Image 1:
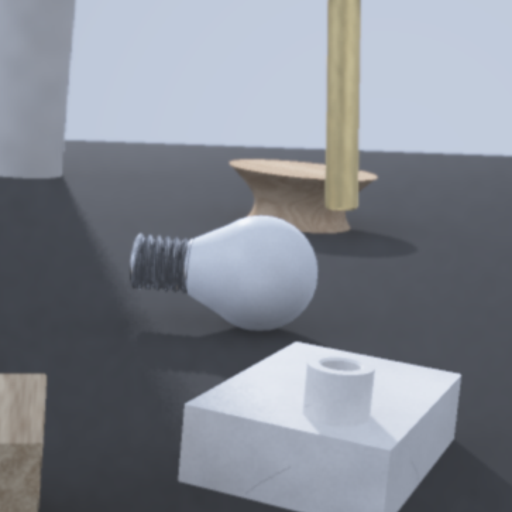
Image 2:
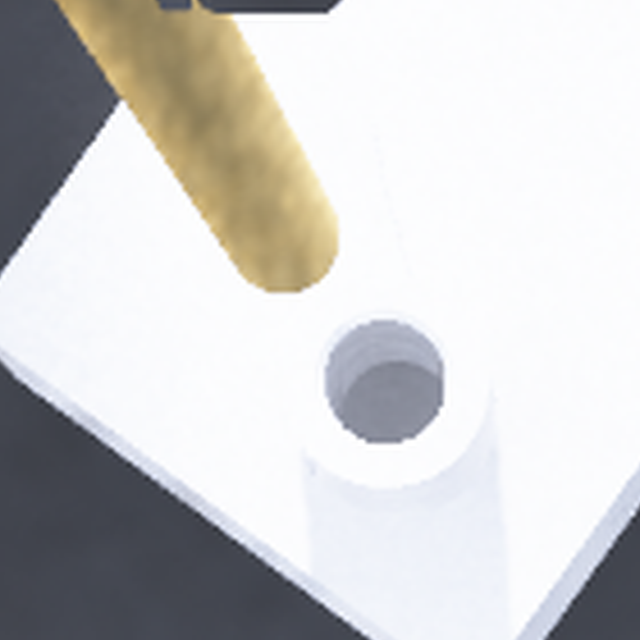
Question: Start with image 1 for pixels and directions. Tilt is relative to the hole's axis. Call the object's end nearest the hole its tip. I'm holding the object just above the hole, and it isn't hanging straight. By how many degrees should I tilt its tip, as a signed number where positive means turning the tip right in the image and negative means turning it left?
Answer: -5°

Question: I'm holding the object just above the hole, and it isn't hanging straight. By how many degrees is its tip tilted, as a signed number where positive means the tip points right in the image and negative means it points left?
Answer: 5°

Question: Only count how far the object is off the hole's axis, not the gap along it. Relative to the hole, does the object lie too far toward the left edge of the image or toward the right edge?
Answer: It lies too far toward the left edge.

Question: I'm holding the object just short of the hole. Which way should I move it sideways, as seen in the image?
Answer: Right.
